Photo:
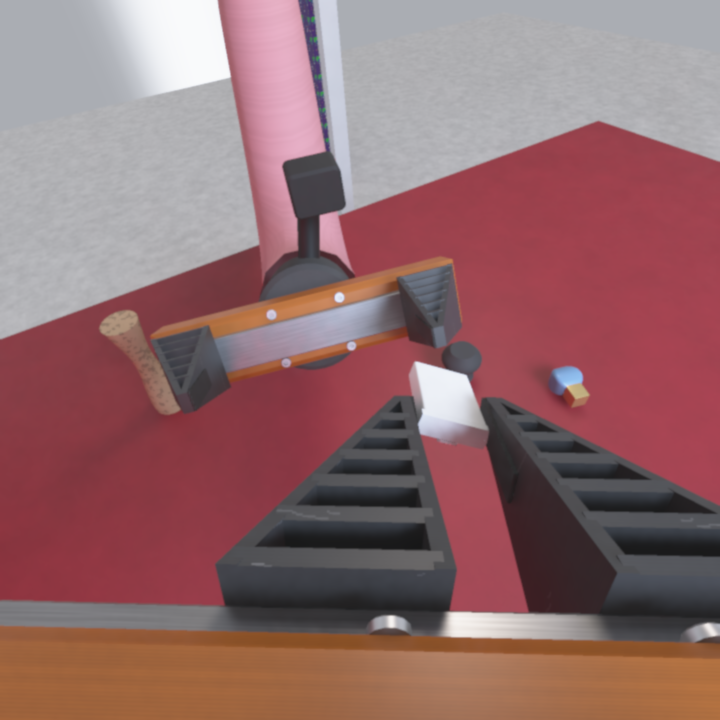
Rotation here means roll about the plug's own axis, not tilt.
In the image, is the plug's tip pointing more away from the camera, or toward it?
away
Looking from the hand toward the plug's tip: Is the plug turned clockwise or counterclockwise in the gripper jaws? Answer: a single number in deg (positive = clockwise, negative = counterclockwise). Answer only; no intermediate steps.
16
